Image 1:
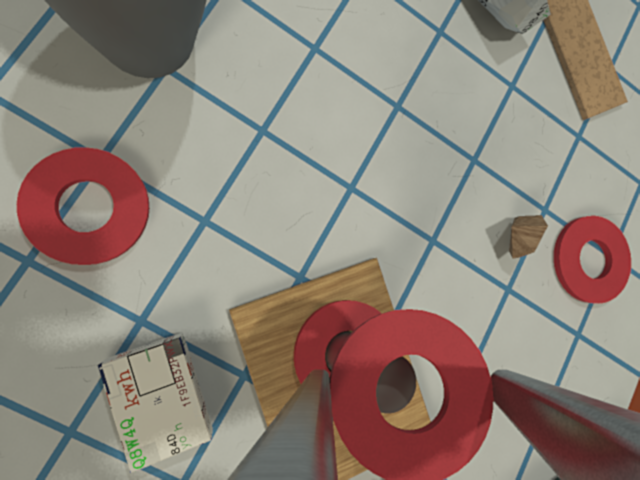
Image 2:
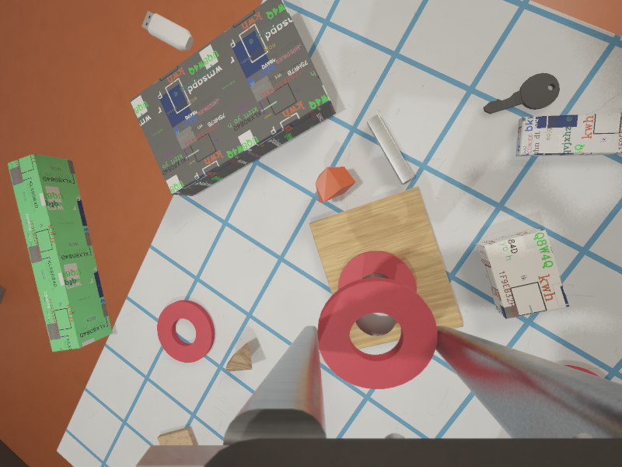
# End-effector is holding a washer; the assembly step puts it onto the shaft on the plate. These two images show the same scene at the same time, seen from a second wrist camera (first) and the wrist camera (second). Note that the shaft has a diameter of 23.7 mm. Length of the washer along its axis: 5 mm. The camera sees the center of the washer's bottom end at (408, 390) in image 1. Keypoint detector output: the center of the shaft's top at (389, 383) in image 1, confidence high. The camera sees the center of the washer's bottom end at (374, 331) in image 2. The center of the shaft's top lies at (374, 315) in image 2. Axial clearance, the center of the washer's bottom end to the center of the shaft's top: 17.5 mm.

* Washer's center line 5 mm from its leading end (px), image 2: (376, 336)
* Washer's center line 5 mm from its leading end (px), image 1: (412, 393)
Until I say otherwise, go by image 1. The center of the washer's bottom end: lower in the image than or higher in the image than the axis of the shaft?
Higher
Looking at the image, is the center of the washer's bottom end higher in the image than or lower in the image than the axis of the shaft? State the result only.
Higher
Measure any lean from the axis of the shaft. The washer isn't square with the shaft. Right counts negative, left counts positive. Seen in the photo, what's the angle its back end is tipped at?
9°
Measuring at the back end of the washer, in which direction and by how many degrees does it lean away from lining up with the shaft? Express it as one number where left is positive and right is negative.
+9°
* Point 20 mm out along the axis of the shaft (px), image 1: (412, 398)
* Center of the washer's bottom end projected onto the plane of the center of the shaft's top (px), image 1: (389, 378)
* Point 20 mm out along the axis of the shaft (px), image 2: (374, 329)
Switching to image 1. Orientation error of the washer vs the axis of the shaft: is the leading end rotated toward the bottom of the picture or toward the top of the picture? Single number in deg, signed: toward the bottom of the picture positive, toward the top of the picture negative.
7
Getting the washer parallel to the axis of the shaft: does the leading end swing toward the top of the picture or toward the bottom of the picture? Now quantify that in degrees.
7 deg up
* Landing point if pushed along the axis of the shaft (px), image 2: (375, 319)
